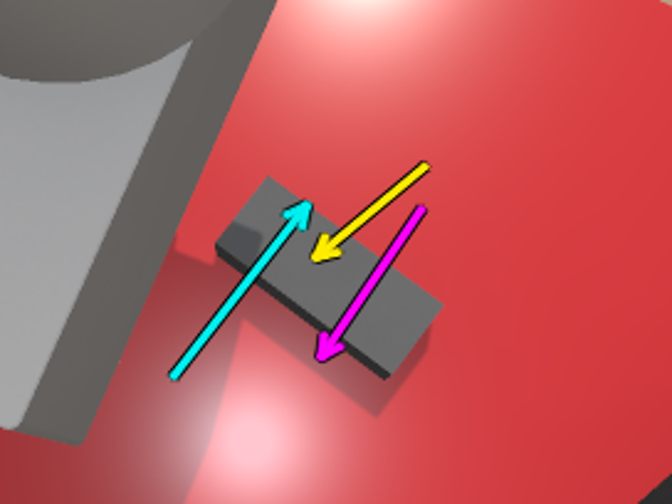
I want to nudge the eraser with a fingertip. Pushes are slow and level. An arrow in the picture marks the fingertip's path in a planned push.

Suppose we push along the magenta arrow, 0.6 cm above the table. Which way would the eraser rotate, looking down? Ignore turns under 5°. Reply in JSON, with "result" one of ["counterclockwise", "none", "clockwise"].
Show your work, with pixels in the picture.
The push goes from (421, 209) to (321, 357).
In the picture, it goes mostly down.
The center of mass is at (326, 279).
The push's line passes right of the center of mass.
Pushing down, right of the center of mass, turns it clockwise.
Answer: {"result": "clockwise"}
